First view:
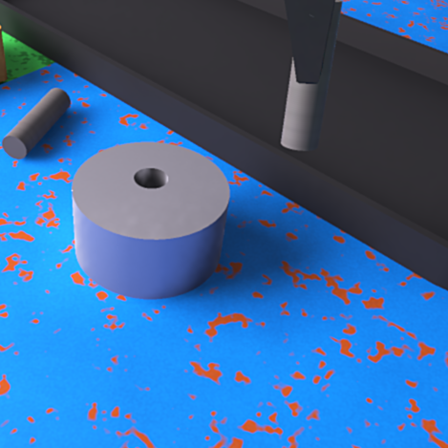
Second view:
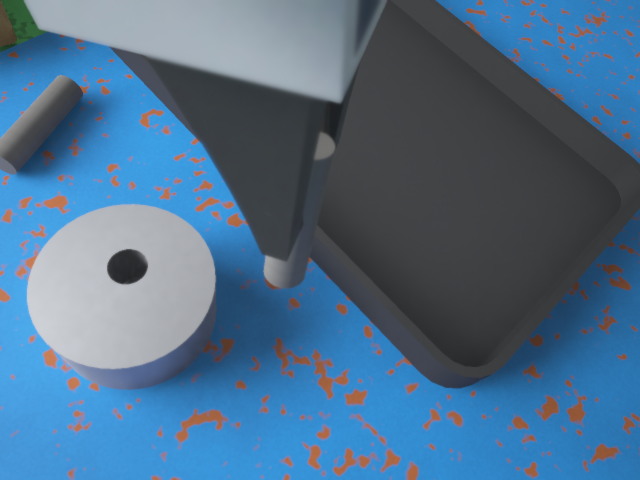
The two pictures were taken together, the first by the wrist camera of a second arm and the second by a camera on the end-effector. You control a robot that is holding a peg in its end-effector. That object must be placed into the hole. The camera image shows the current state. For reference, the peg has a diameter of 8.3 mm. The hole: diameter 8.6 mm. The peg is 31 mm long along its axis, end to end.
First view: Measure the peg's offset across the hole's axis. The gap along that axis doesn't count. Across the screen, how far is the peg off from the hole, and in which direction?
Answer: 33.6 mm to the right

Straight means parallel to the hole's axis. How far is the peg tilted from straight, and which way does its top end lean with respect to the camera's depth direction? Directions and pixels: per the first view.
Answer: 16 degrees, top end away from the camera

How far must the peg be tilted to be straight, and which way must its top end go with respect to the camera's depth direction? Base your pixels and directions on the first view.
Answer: 16 degrees, top end toward the camera
